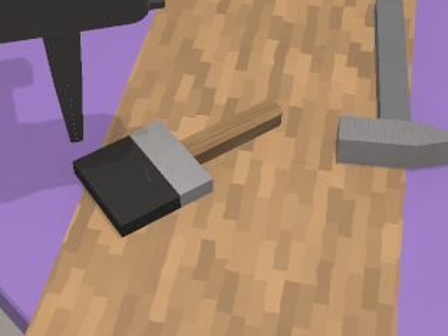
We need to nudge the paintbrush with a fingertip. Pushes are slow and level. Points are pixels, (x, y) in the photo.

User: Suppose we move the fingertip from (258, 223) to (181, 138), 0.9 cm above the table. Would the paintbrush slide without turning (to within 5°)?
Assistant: No
